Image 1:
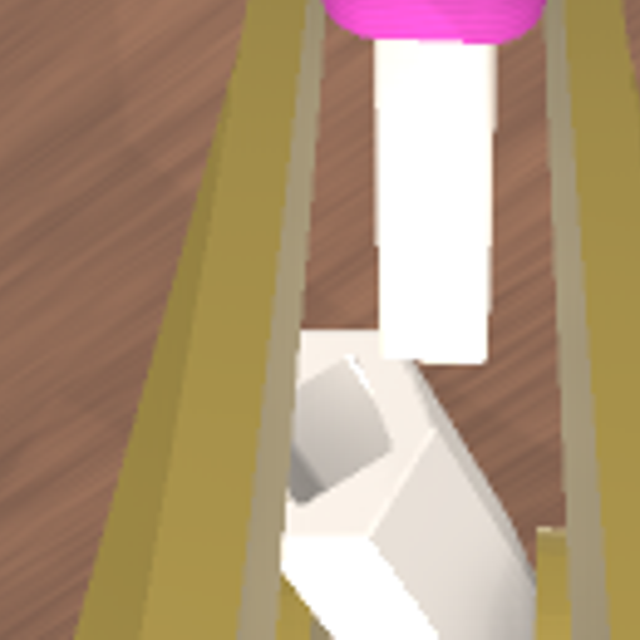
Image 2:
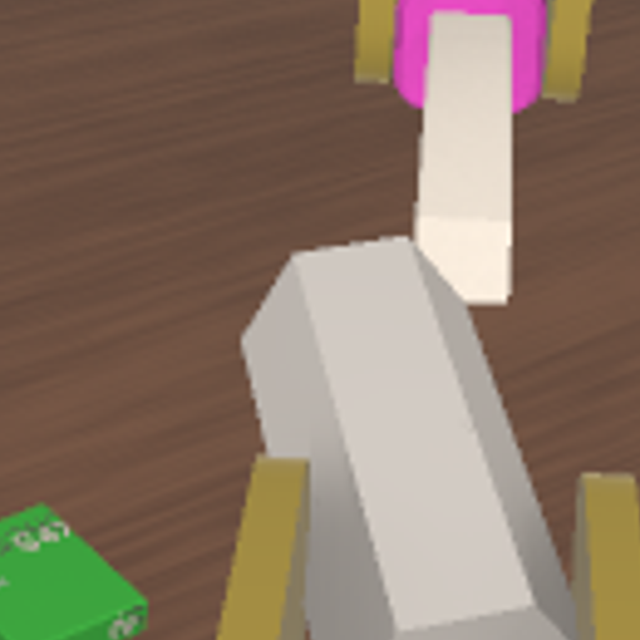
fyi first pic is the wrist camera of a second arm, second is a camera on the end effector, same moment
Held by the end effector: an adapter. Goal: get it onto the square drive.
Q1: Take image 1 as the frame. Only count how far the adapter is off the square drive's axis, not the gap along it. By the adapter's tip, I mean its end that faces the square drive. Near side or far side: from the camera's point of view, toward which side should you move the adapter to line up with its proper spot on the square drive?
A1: Far side
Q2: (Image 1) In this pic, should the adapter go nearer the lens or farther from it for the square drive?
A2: Farther
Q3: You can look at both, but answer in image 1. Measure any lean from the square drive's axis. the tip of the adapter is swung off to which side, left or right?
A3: left
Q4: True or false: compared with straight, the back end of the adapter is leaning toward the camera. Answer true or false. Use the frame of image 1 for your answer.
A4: false
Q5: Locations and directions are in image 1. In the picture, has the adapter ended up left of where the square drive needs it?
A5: Yes
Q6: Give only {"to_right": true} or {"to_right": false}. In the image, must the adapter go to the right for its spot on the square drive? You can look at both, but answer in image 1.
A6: {"to_right": true}
